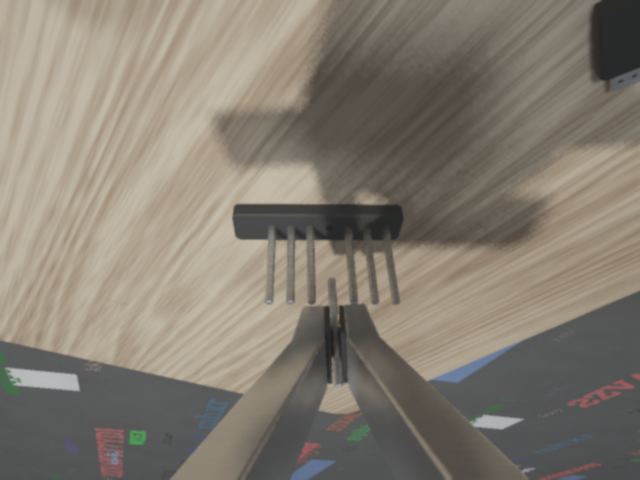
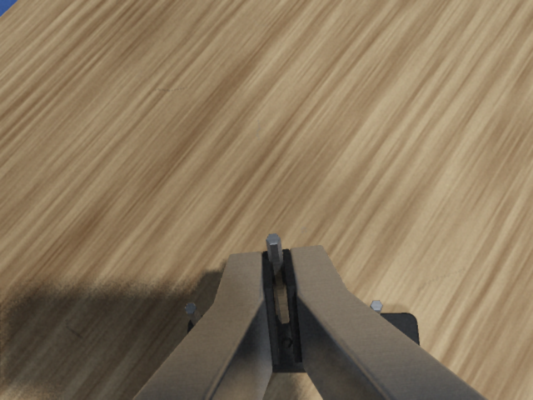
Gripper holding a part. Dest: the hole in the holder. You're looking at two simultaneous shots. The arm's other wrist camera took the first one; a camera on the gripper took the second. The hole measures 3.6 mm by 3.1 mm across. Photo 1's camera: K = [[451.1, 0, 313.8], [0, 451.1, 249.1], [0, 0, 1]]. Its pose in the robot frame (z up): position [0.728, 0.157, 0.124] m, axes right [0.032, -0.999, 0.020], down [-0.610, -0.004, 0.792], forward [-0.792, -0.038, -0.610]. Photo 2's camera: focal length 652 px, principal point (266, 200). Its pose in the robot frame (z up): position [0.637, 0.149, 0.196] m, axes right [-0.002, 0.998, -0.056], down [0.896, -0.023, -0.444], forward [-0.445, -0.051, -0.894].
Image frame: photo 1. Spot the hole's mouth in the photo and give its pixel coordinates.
(329, 228)
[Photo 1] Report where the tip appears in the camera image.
(331, 278)
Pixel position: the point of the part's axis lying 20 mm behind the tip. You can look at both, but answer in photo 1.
(335, 330)
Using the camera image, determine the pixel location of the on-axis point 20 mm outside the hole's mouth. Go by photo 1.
(331, 268)
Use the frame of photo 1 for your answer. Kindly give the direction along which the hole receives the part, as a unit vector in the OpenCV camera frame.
[-0.02, -0.79, 0.61]
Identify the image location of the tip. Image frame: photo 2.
(284, 318)
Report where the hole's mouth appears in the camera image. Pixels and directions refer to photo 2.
(286, 342)
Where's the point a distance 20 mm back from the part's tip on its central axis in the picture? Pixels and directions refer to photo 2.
(279, 281)
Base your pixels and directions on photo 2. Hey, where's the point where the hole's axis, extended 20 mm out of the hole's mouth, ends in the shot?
(284, 323)
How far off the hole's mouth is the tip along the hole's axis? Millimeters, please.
24.8 mm
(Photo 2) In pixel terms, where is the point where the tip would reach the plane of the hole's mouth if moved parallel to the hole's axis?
(287, 342)
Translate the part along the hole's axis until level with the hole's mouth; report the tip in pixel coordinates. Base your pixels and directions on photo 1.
(328, 228)
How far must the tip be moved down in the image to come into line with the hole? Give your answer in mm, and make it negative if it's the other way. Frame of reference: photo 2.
0.0
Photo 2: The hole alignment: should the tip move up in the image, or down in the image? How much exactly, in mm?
0.0 mm
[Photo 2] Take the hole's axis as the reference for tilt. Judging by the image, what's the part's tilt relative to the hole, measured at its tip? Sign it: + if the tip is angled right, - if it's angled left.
2°
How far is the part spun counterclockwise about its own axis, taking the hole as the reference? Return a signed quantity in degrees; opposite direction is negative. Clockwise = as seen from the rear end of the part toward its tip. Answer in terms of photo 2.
5
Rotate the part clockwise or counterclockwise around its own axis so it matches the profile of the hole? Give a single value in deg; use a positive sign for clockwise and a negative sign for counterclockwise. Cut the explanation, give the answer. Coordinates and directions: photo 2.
5
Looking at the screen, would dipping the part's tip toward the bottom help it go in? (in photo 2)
No
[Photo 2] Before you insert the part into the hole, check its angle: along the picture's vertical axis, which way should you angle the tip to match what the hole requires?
Up
